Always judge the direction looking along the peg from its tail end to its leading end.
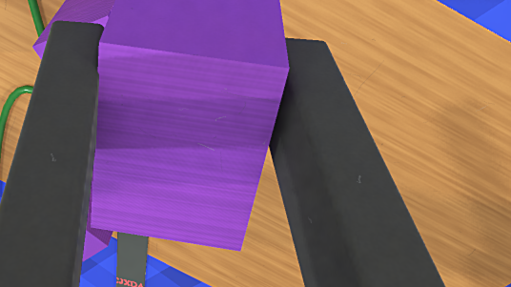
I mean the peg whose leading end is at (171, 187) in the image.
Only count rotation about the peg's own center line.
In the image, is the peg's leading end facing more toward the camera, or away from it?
Away
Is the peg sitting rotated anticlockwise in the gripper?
No
